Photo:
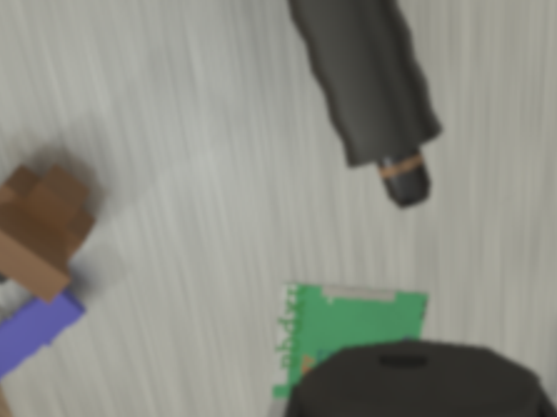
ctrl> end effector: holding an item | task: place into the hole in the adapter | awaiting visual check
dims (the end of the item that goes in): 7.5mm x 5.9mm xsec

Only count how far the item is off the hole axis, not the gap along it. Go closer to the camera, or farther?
Closer.

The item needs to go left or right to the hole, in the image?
Left

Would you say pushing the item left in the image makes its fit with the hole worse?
No

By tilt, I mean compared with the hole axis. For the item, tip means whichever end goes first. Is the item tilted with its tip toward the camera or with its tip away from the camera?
It's tilted 7° with its tip away from the camera.

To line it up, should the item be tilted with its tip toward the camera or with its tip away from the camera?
Tilt it 7° with its tip toward the camera.

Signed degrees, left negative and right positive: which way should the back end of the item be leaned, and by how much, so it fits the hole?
+20°

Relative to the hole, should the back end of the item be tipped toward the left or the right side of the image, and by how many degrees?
Toward the right side, 20 degrees
